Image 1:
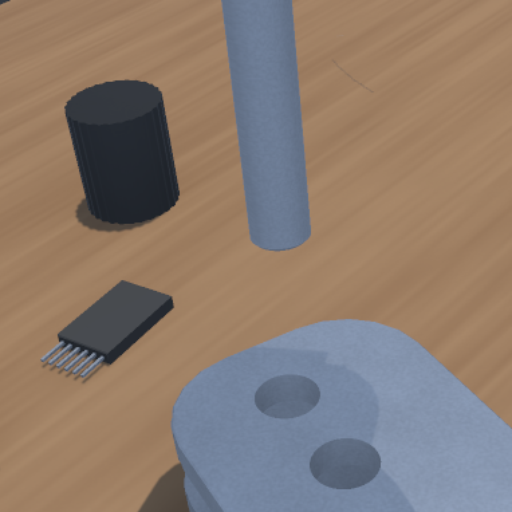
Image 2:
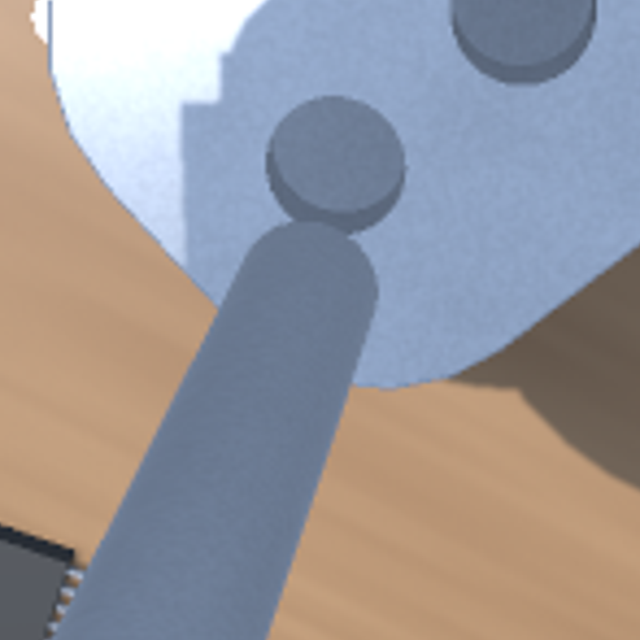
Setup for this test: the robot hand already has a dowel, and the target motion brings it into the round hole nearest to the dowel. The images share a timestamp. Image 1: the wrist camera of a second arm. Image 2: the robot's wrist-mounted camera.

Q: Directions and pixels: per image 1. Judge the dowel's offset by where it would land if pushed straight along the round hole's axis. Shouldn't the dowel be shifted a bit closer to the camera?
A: No
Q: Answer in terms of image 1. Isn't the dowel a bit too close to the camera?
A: Yes
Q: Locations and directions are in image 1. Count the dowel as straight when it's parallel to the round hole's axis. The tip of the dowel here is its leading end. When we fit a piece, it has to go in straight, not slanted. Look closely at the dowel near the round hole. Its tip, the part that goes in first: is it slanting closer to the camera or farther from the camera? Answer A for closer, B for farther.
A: A
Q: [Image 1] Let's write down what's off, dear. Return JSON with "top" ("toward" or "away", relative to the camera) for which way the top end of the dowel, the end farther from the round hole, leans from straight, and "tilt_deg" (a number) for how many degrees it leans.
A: {"top": "away", "tilt_deg": 5}
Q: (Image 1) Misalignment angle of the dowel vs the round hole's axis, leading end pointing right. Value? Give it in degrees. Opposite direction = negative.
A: 0
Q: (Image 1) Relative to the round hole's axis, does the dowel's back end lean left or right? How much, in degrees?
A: 0 degrees
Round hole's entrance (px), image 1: [287, 396]
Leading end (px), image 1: [280, 237]
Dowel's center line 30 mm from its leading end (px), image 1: [263, 65]
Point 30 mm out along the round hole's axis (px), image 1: [272, 268]
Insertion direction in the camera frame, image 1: [0.08, 0.76, 0.64]
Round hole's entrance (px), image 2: [335, 167]
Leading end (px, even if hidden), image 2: [310, 285]
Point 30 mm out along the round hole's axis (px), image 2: [313, 283]
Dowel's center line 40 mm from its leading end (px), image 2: [205, 537]
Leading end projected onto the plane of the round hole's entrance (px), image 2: [338, 142]
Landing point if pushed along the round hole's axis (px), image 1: [298, 397]
